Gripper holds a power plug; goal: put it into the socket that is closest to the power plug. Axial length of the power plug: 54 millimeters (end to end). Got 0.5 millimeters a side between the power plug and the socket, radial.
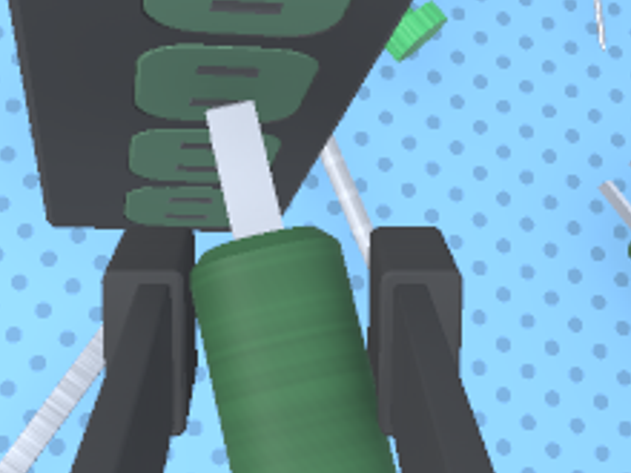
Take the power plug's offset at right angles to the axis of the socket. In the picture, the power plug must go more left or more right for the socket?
More left
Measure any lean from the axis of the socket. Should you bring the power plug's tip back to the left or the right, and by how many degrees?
The right, 13°
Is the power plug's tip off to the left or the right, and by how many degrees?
The left, 13°
